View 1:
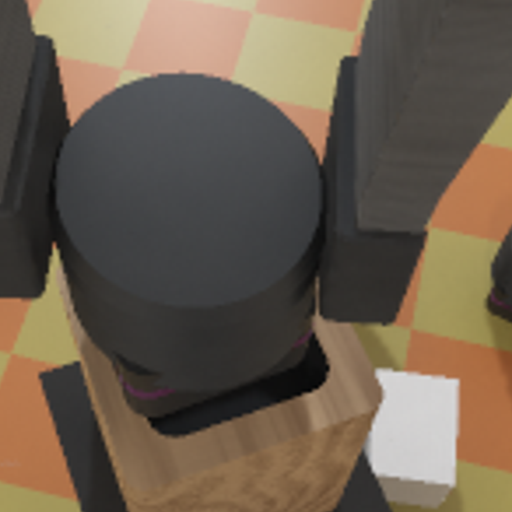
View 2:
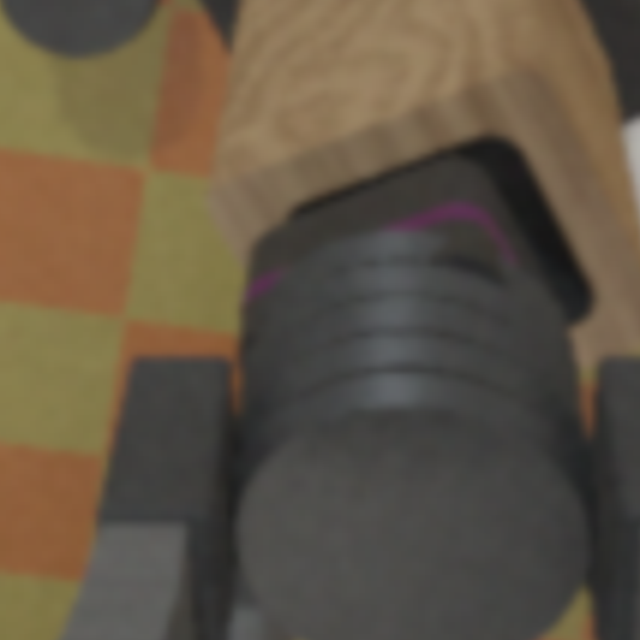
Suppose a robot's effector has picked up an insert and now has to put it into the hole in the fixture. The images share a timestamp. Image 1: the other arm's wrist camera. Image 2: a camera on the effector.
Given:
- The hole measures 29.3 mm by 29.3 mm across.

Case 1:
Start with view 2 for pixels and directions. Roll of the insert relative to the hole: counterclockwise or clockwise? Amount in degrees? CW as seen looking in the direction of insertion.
1° counterclockwise
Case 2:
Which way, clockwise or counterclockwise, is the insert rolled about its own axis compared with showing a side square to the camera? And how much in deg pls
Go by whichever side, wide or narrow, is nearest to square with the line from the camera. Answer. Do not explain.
25° counterclockwise
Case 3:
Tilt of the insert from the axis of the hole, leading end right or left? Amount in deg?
0°
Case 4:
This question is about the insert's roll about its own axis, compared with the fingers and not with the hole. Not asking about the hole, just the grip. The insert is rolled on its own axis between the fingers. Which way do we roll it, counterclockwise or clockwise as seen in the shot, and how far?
Clockwise, 26°
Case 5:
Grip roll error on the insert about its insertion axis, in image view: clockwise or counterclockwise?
counterclockwise
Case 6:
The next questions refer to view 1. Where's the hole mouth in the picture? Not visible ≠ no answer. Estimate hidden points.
(215, 332)
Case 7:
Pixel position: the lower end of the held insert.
(192, 315)
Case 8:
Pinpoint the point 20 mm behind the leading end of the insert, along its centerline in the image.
(190, 247)
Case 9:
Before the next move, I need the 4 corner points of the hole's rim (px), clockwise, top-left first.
(97, 283), (267, 230), (338, 382), (156, 445)
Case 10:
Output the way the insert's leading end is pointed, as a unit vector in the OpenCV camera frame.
[-0.02, 0.43, 0.90]
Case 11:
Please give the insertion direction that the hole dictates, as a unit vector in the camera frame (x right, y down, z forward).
[-0.01, 0.44, 0.90]
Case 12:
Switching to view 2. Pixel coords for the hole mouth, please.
(441, 265)
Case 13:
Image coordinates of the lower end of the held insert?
(409, 282)
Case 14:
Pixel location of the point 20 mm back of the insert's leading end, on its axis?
(411, 420)
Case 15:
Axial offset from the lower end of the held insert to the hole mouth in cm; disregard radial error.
0.36 cm
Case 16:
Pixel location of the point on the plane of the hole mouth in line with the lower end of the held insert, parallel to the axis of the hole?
(409, 260)
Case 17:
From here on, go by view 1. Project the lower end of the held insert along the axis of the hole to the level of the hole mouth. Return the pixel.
(192, 326)
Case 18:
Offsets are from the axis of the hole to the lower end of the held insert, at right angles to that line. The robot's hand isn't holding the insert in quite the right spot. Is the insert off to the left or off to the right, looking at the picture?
It's off to the left.
